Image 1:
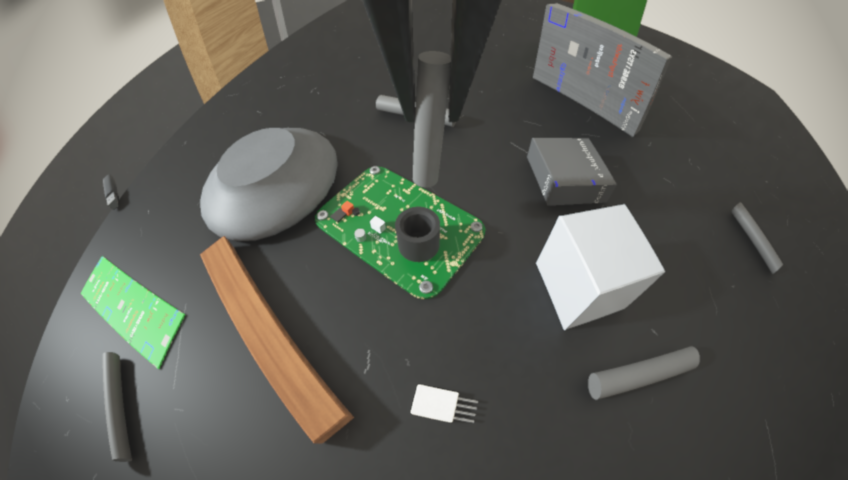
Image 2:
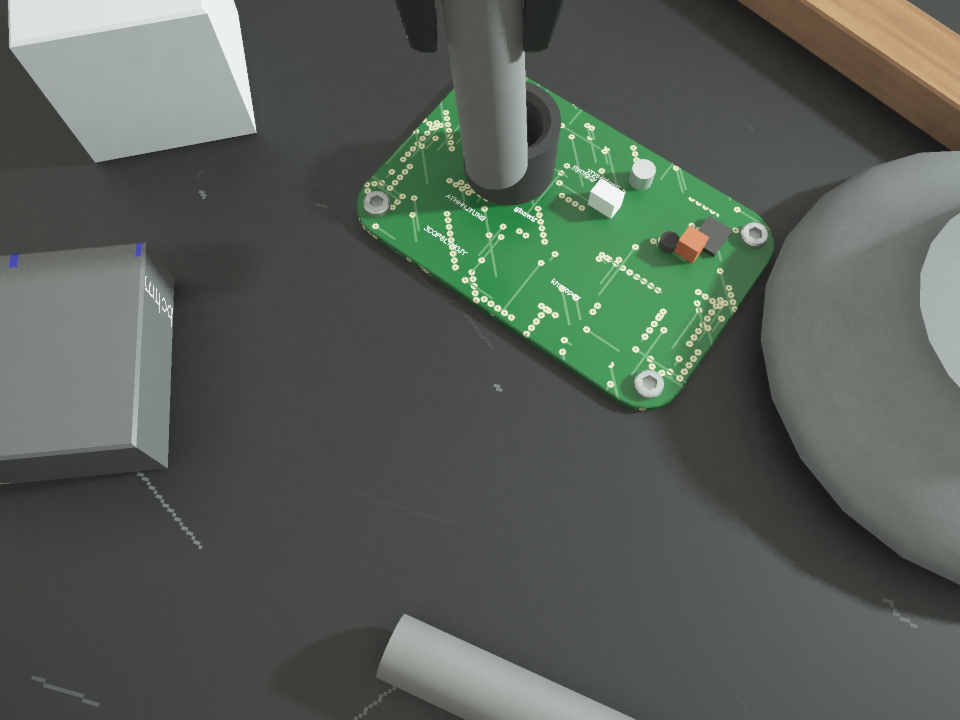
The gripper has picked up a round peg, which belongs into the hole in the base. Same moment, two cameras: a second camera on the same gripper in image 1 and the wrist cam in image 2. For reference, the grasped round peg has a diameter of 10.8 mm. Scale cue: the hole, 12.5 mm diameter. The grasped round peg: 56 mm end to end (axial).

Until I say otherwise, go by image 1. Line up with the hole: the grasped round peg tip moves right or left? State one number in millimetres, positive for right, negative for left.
-4.0
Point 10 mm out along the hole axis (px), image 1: (416, 208)
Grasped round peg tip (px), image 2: (496, 163)
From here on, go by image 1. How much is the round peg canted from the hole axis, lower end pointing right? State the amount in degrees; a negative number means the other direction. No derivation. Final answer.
-4
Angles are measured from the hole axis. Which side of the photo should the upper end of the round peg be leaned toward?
The left.
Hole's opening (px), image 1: (417, 223)
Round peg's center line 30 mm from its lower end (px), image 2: (485, 36)
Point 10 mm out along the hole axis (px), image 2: (513, 84)
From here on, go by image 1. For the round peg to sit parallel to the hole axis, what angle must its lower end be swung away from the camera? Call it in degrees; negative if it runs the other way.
-1
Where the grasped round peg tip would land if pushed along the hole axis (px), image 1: (425, 194)
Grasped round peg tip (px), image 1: (425, 178)
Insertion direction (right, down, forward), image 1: [0.00, 0.57, 0.82]
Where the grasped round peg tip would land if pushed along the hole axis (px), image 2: (495, 195)
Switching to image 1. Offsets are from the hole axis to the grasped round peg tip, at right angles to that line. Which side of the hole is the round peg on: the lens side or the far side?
the far side
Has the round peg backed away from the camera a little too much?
Yes
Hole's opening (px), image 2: (511, 119)
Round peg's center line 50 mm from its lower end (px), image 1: (434, 72)
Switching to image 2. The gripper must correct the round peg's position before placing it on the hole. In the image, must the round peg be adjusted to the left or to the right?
To the right
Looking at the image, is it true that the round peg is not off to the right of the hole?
Yes
